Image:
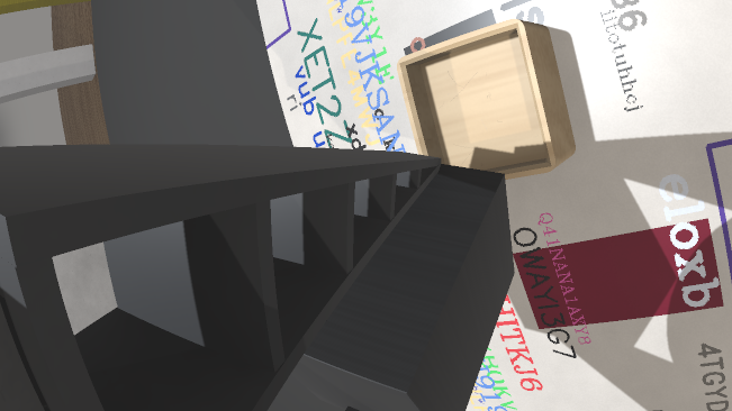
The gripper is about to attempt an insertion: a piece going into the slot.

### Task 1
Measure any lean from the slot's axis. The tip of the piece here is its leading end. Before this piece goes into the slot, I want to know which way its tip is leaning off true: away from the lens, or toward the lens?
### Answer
Toward the lens

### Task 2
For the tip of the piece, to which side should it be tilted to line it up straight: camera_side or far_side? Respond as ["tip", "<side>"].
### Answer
["tip", "far_side"]

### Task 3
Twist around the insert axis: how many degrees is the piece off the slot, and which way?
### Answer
21°, clockwise

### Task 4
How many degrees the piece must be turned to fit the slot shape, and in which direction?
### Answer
21° counterclockwise

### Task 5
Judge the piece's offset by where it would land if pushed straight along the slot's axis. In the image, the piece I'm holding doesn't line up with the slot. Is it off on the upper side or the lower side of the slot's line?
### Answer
lower

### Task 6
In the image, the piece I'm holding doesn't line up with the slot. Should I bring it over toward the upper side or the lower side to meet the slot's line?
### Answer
upper

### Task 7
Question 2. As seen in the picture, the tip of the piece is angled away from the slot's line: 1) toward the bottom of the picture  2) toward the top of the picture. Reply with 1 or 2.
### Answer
2

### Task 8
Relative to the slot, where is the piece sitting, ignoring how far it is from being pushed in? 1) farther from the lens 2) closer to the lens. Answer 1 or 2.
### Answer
1

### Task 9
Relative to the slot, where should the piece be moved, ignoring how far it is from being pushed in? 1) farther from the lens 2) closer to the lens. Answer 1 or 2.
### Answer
2

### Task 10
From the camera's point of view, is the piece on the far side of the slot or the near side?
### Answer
The far side
